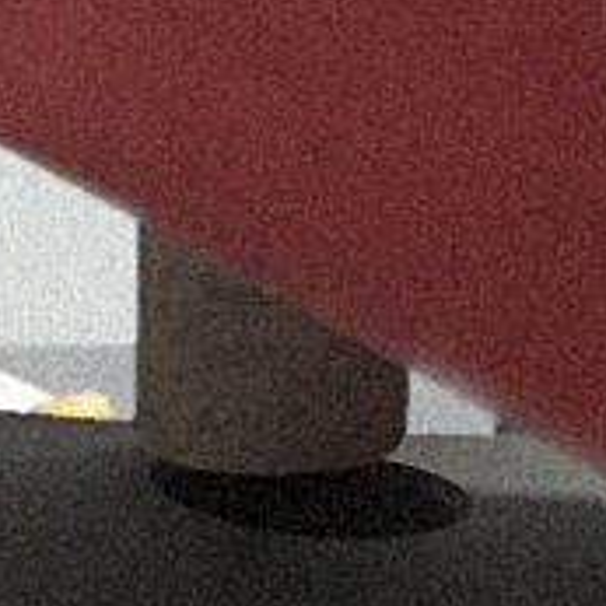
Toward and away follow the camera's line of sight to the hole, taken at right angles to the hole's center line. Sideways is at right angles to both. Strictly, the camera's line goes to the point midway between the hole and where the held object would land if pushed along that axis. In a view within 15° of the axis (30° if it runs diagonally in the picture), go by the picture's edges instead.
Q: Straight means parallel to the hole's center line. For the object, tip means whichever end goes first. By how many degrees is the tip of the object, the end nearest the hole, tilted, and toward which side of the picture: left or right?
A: 5° to the right

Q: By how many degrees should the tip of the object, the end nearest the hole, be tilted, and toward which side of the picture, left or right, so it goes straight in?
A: 5° to the left

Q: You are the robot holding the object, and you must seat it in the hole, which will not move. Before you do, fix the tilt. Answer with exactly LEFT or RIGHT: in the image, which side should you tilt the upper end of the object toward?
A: RIGHT

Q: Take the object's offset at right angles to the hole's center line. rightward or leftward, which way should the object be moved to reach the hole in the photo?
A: rightward

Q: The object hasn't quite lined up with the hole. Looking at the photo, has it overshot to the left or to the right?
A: It has overshot to the left.

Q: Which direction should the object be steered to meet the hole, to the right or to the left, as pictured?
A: It should be steered to the right.

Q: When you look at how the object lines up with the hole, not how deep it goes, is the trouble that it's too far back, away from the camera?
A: Yes

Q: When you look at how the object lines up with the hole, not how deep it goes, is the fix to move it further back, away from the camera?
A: No
